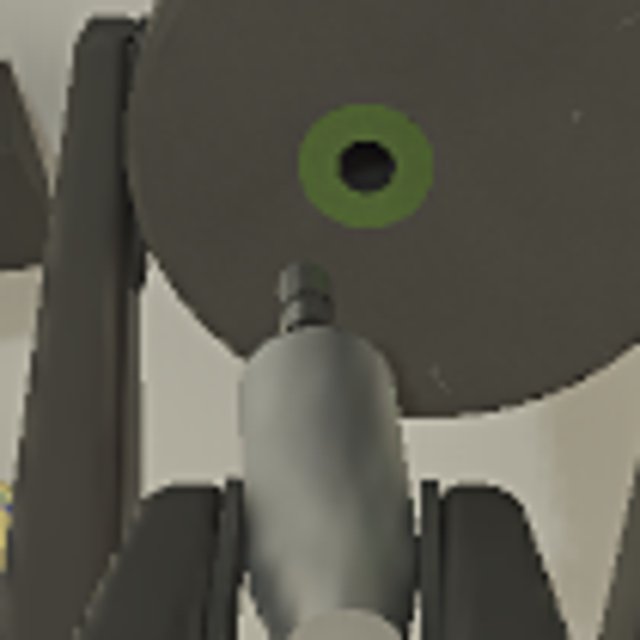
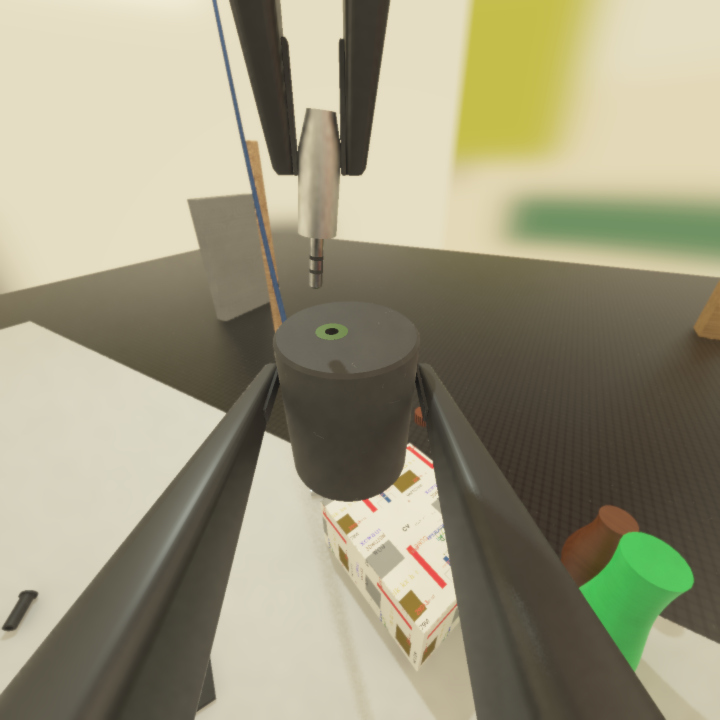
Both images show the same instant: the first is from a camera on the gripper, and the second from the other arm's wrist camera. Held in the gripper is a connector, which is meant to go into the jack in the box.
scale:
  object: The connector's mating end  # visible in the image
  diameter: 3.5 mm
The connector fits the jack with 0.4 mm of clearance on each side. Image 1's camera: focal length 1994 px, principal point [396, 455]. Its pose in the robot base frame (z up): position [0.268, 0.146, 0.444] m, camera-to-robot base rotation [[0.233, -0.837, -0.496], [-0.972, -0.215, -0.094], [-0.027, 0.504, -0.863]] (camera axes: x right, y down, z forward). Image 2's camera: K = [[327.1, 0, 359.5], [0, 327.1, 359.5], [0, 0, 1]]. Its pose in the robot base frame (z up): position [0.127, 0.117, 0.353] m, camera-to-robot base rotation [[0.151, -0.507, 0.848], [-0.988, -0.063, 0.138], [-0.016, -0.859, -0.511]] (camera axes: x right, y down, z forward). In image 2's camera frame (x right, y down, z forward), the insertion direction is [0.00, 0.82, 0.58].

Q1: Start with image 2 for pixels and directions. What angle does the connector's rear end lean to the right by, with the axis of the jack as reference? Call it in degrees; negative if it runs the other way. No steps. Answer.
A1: 6
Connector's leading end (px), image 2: [315, 287]
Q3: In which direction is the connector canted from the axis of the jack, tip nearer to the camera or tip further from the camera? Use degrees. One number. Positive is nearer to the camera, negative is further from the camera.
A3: 1
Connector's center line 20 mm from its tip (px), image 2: [318, 207]
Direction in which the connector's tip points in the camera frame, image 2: [-0.11, 0.83, 0.55]
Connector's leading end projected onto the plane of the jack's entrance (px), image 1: [315, 179]
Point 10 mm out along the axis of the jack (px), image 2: [330, 300]
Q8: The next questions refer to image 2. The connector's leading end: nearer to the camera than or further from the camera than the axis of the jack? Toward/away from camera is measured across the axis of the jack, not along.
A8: Nearer
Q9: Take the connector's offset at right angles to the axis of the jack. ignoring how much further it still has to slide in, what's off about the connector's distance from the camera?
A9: it's too close
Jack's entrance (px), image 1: [366, 166]
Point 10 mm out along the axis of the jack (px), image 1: [361, 234]
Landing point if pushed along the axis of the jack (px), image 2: [319, 333]
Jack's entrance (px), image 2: [331, 331]
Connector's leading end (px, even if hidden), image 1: [304, 281]
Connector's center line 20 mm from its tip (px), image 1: [322, 450]
